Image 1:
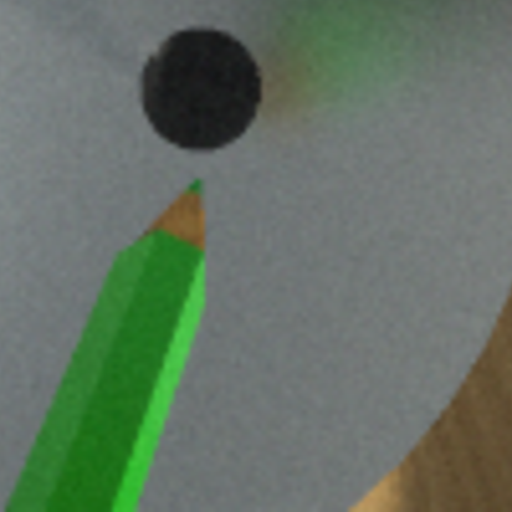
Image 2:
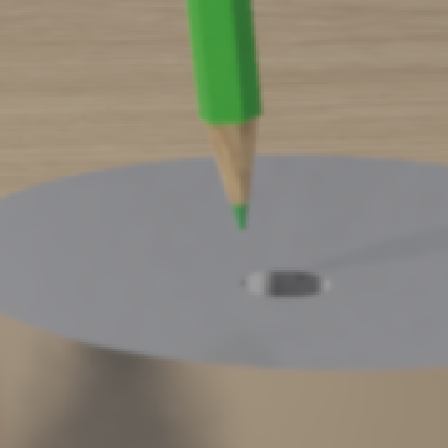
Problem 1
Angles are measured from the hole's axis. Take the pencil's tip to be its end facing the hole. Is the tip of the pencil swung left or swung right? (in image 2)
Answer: It's swung right.
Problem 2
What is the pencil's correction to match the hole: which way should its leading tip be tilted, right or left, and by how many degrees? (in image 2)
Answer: Left, 6.5 degrees
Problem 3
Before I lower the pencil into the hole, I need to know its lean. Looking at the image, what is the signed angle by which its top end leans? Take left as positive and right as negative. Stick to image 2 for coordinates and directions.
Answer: 6.5°
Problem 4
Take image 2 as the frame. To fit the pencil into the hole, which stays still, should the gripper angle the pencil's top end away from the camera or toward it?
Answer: Angle the top end 2.3 degrees away from the camera.
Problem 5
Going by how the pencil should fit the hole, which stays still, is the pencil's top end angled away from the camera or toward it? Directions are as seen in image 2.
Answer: The top end is angled 2.3 degrees toward the camera.
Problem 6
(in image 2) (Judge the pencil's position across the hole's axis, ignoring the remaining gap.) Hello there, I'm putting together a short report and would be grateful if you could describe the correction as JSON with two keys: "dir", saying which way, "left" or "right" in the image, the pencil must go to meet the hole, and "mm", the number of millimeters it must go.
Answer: {"dir": "right", "mm": 6.1}
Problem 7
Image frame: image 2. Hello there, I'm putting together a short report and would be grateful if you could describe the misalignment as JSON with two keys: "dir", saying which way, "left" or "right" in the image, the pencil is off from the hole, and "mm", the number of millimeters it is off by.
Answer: {"dir": "left", "mm": 6.1}
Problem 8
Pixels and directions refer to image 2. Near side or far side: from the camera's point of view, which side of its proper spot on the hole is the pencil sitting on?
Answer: Near side
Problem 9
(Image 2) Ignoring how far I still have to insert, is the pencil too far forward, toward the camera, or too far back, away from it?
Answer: It's too far forward.
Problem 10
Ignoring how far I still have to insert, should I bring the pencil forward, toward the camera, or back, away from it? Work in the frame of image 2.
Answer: I should bring it back.
